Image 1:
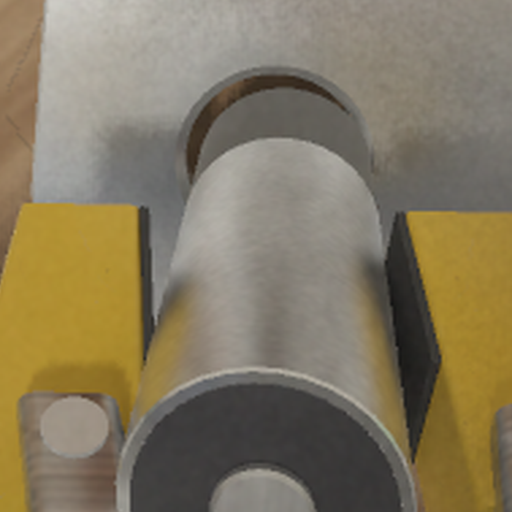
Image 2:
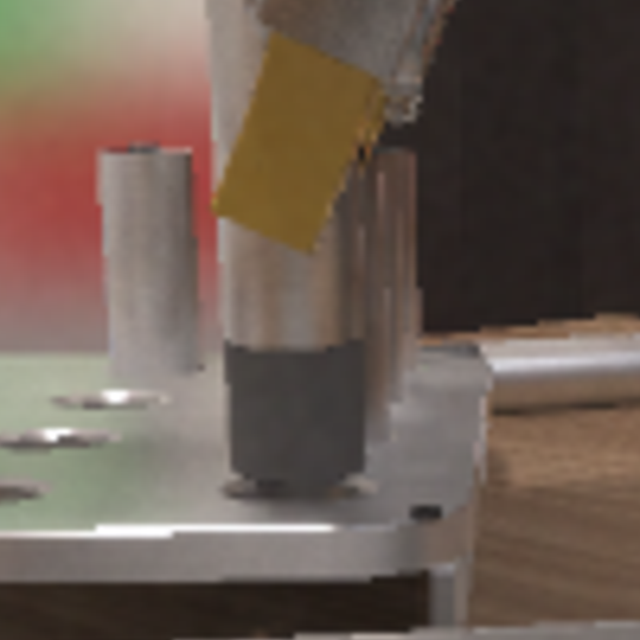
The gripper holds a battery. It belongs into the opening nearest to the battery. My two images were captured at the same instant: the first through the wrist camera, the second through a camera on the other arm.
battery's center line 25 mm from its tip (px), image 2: (291,283)
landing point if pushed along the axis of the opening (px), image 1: (282,162)
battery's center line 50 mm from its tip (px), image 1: (270,391)
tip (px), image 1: (284,169)

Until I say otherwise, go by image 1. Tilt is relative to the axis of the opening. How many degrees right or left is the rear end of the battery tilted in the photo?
5° left.

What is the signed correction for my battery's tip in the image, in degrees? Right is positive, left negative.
-5°

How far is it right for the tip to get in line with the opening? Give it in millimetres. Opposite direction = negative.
-1
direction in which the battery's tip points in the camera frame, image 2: [-0.01, 0.95, 0.32]
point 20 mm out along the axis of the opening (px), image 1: (288,227)
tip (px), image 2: (298,467)
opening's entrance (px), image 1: (273,161)

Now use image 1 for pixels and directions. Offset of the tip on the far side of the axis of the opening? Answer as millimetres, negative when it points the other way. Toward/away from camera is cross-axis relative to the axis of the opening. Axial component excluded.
0

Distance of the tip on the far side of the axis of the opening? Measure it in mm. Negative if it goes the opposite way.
0
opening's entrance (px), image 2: (299,488)
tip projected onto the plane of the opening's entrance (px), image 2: (299,486)
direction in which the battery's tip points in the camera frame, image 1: [0.18, -0.23, 0.96]

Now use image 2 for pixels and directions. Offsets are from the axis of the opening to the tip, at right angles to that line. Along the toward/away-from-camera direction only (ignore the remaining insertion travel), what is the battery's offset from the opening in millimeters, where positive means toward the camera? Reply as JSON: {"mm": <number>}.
{"mm": -1}
